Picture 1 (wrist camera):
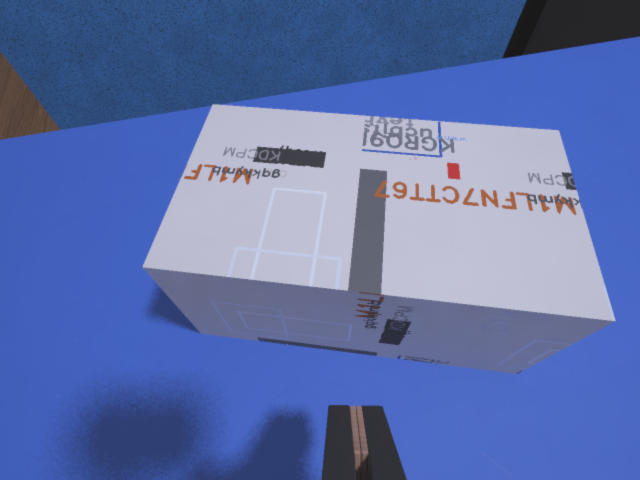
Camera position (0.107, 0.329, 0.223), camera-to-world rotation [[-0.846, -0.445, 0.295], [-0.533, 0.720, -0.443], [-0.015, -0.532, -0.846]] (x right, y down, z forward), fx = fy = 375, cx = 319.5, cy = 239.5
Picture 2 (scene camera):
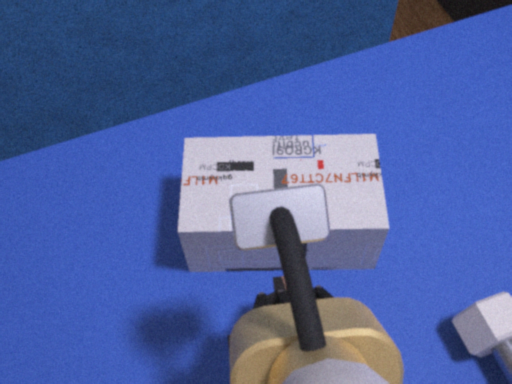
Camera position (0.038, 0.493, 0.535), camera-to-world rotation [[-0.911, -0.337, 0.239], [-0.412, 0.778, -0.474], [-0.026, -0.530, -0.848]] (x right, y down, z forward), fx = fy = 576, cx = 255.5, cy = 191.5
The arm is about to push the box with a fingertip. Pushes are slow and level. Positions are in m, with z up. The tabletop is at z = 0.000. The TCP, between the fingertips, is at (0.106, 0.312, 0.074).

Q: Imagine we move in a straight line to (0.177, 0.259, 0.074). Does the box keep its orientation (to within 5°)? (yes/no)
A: no

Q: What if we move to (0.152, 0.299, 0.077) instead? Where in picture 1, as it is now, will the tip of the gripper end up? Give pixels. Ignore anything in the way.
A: (271, 330)

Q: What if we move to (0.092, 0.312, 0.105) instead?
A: (409, 446)

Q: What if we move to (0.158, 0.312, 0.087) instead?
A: (233, 341)

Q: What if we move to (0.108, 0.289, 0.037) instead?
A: (370, 387)

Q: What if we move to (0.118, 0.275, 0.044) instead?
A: (367, 346)

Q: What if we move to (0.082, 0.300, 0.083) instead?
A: (439, 435)
